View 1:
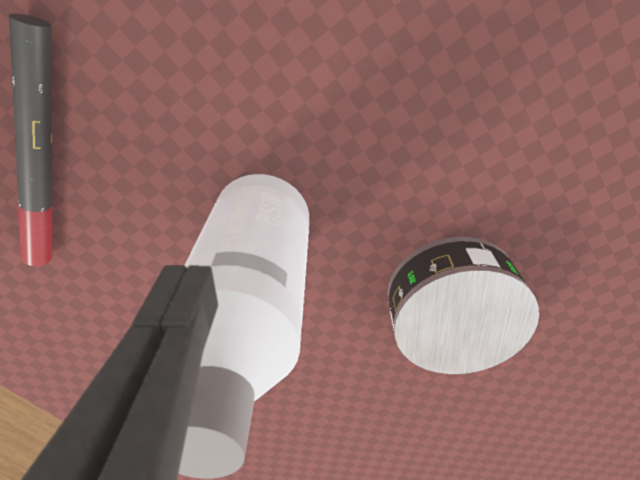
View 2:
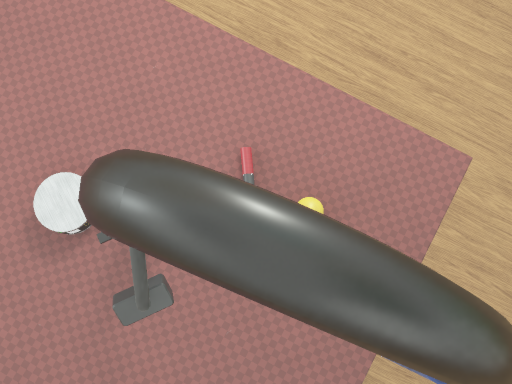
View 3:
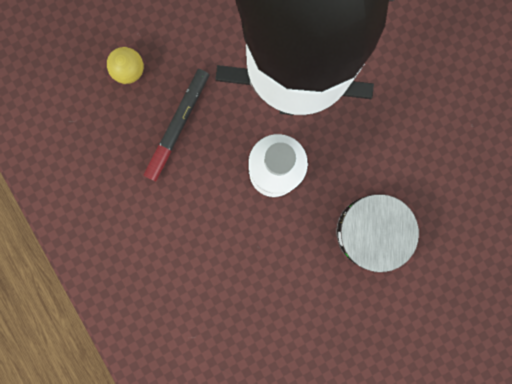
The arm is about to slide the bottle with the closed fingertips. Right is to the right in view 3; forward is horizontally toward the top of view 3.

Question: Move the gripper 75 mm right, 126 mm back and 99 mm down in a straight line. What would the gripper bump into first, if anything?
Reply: The bottle
